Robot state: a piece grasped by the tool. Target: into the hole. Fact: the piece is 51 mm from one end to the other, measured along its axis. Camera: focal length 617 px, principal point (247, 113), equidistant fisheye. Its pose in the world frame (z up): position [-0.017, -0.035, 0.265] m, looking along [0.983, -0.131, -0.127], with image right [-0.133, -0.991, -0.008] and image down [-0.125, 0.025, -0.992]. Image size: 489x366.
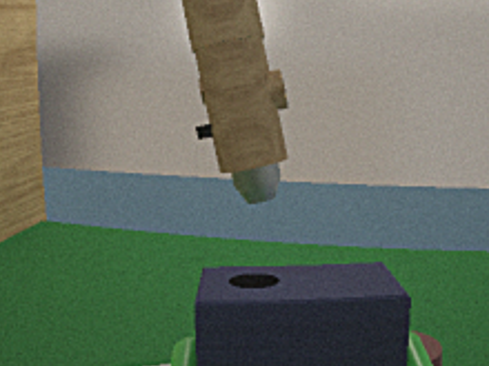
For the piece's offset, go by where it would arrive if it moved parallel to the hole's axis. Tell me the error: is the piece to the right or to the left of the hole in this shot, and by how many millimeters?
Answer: To the right, 1.2 millimeters
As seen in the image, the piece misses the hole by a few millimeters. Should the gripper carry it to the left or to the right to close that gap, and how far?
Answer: To the left, 1.2 mm
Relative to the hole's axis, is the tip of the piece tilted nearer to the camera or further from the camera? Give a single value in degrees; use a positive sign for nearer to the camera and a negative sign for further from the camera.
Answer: 3
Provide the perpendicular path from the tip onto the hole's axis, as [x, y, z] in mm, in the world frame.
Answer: [0.4, 1.1, 0.0]
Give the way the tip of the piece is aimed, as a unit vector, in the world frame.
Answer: [-0.16, -0.18, -0.97]
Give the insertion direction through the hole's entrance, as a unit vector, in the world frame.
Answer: [-0.09, 0.00, -1.00]
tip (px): (261, 200)
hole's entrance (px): (254, 280)
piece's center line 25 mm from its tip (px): (223, 23)
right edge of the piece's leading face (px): (275, 197)
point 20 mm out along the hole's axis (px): (252, 140)
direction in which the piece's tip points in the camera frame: [0.21, 0.98, -0.01]
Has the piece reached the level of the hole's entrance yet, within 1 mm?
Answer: no
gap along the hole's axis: 1.16 cm
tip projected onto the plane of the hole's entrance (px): (262, 281)
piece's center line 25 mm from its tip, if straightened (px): (258, 18)
